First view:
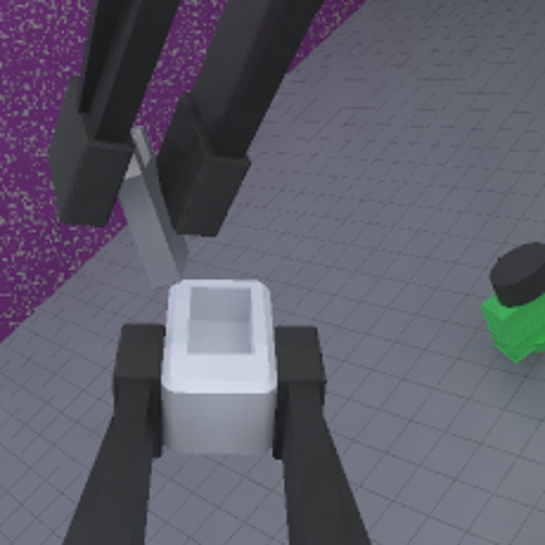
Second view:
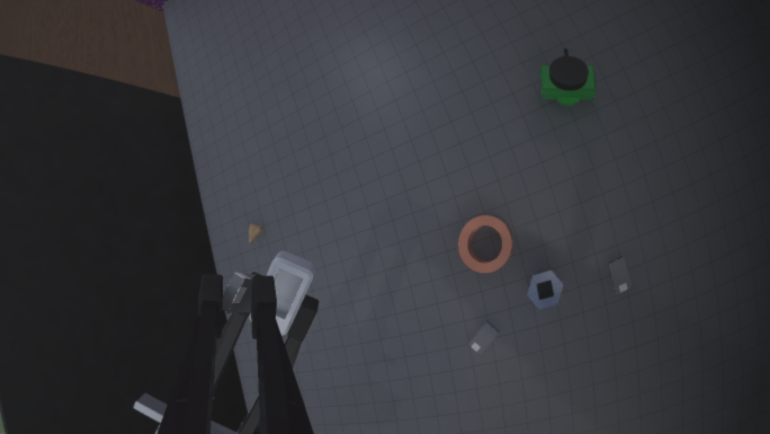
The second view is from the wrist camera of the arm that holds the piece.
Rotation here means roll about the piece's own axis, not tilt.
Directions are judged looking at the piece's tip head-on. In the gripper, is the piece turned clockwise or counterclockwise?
counterclockwise
